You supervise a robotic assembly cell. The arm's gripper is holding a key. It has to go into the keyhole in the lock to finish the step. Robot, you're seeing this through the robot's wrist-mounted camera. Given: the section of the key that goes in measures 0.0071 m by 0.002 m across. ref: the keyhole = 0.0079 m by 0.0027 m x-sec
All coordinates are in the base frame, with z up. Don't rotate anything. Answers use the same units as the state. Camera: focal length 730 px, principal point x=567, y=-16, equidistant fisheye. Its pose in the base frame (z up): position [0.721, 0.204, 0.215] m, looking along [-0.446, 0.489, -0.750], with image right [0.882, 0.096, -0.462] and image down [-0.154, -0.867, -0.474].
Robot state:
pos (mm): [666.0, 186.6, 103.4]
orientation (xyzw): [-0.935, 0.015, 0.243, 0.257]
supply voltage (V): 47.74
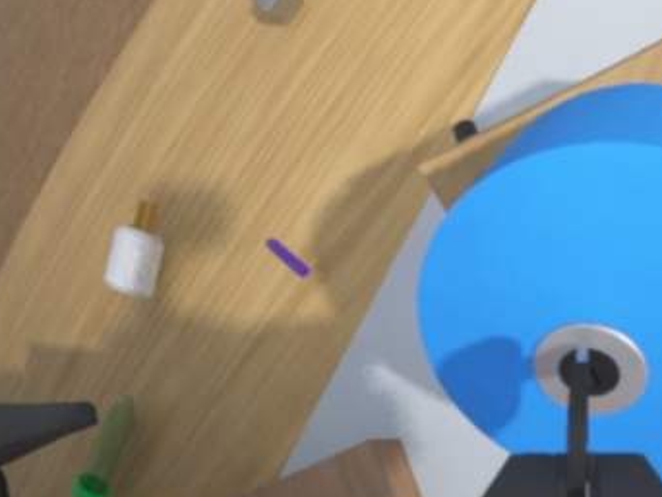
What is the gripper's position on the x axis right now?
666.0
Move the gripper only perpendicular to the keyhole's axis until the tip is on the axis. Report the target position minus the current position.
[-0.1, -4.5, -3.4]
